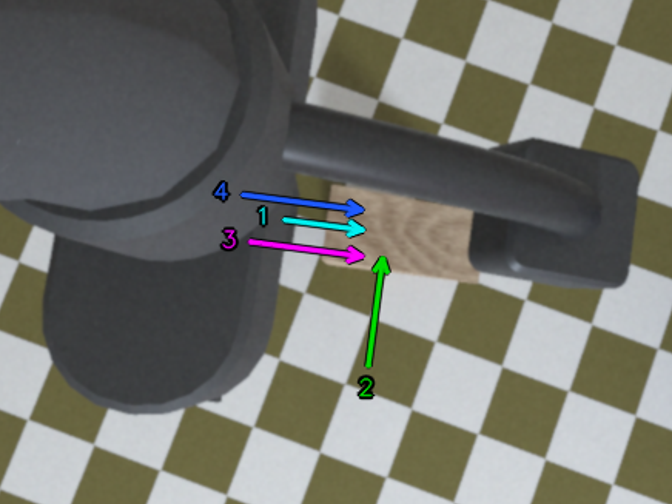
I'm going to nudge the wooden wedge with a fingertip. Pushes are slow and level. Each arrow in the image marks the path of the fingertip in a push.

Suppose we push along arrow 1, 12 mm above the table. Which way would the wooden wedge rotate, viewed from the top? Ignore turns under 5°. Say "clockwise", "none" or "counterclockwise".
none
